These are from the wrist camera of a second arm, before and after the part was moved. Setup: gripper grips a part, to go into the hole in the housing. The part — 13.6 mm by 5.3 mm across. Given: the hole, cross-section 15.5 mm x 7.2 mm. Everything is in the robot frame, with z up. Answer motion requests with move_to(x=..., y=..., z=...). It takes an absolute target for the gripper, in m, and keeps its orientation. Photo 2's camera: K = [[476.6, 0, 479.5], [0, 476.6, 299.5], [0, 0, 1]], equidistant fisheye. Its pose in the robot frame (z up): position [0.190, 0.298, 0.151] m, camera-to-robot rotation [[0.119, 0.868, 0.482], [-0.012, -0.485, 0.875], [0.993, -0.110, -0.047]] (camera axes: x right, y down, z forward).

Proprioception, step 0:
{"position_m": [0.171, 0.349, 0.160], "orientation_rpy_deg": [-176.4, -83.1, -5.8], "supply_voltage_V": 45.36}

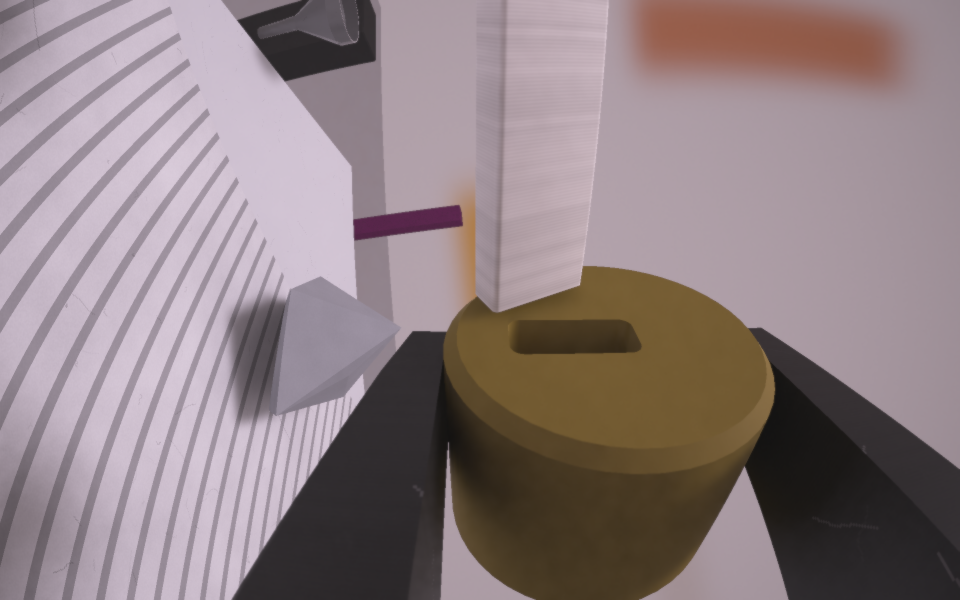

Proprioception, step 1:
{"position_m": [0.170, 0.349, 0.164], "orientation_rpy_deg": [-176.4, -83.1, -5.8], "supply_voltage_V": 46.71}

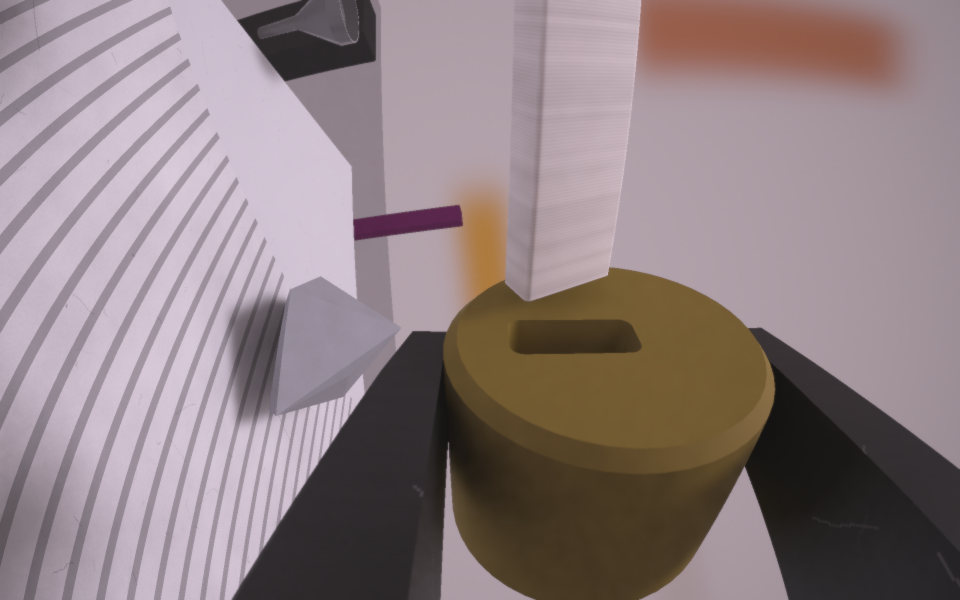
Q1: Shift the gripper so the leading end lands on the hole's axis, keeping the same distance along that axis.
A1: move_to(x=0.170, y=0.340, z=0.165)
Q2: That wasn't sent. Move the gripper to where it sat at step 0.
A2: move_to(x=0.171, y=0.349, z=0.160)
